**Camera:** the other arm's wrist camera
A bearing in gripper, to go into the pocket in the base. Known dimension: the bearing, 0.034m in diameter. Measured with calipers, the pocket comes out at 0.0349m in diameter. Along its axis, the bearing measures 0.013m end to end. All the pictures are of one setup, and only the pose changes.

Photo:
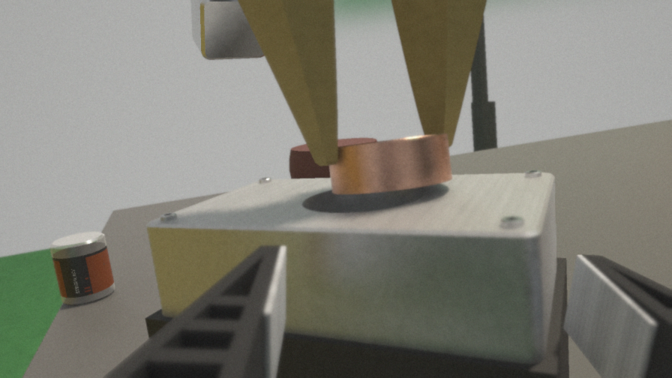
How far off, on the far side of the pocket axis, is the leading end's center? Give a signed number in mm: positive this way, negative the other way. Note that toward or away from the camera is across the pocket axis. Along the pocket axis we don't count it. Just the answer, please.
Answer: 2
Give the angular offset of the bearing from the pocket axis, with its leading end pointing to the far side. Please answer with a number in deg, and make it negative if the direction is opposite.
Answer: -7
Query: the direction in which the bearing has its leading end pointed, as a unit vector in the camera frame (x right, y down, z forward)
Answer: [0.13, 0.99, 0.07]

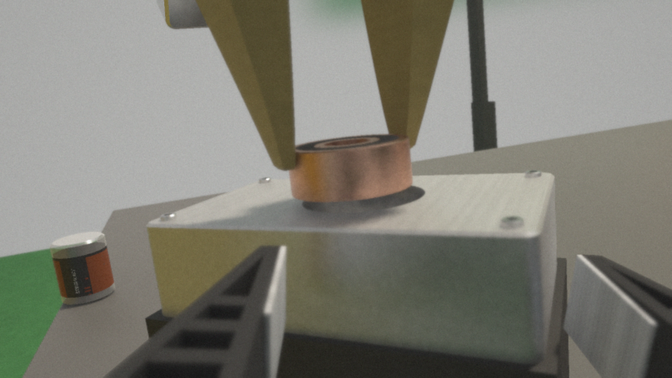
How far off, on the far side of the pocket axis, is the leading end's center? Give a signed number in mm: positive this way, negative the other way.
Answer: -1
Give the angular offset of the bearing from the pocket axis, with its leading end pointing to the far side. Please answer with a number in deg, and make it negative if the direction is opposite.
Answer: 0
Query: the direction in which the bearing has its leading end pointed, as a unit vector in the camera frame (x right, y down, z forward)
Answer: [0.11, 0.98, 0.19]

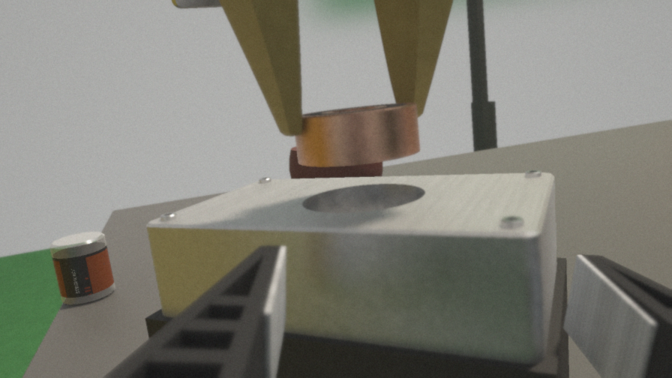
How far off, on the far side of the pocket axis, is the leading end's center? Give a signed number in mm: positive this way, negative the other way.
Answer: 0
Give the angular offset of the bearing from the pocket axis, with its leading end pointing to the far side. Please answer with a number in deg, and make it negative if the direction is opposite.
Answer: 0
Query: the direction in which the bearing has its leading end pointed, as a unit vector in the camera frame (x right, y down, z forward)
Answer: [0.11, 0.98, 0.19]

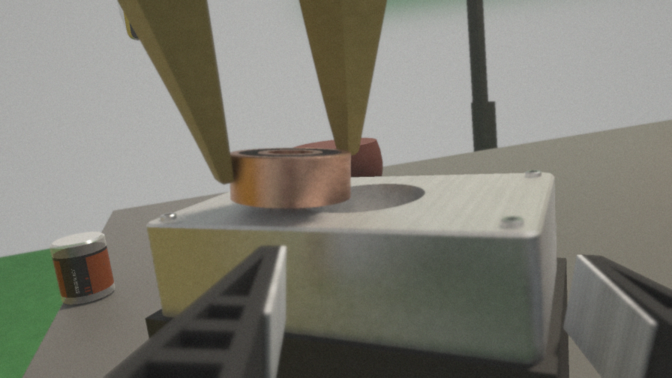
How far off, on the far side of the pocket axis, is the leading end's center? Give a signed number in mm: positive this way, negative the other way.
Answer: 1
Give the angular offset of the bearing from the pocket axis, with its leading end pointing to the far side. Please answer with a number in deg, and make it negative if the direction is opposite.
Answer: -2
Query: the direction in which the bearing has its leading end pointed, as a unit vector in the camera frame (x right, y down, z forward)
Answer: [0.00, 0.99, 0.15]

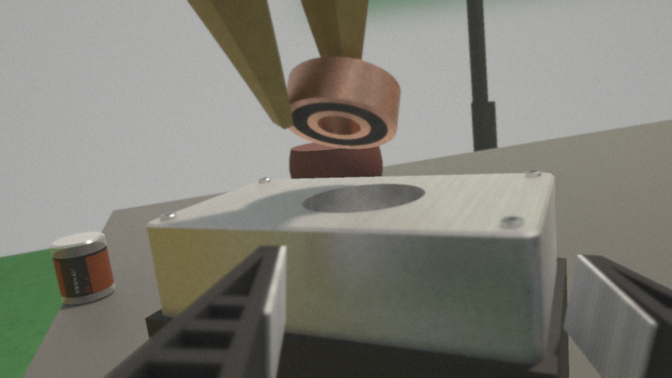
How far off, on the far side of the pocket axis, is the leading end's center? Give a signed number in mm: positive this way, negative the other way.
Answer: 9
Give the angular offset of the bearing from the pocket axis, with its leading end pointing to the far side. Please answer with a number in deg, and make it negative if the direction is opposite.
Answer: -30
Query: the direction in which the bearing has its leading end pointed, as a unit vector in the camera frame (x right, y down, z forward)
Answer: [-0.13, 0.94, -0.31]

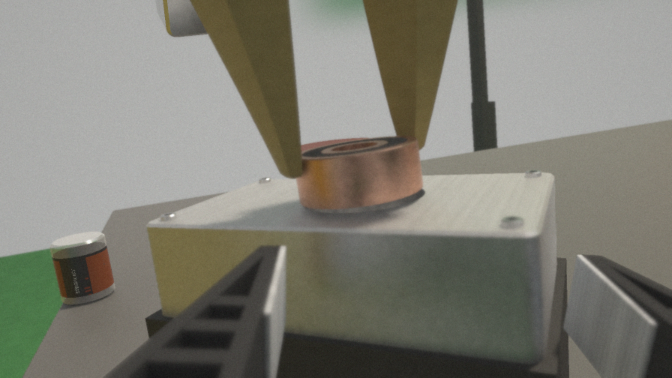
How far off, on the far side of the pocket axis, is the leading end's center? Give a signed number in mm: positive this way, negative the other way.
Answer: -4
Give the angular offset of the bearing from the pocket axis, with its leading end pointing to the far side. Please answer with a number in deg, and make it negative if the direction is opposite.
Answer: 0
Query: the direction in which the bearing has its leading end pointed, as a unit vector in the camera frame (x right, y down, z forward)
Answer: [0.15, 0.97, 0.19]

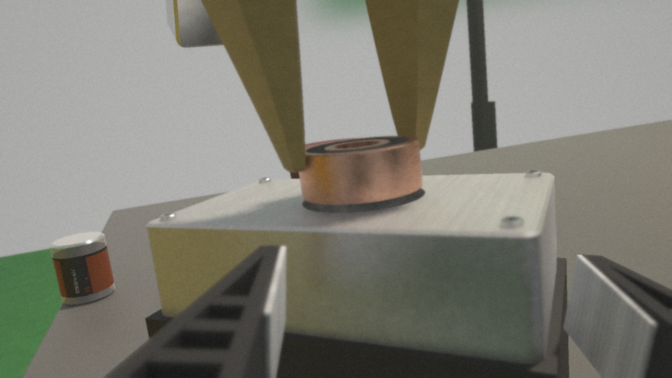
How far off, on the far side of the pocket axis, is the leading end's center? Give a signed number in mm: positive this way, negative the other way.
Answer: 0
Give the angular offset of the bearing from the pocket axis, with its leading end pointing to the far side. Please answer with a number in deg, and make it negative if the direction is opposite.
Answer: 0
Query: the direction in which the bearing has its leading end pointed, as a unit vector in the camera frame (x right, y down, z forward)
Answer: [0.12, 0.97, 0.19]

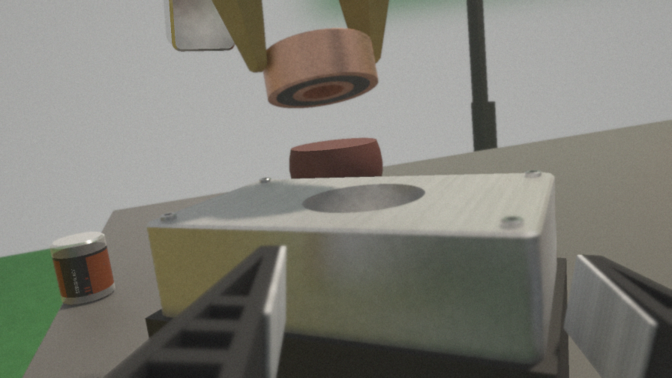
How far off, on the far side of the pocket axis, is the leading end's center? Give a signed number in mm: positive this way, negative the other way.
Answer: 16
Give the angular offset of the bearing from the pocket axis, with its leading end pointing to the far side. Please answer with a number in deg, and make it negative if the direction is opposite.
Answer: -16
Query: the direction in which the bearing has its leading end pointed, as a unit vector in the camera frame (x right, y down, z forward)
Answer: [0.17, 0.98, -0.09]
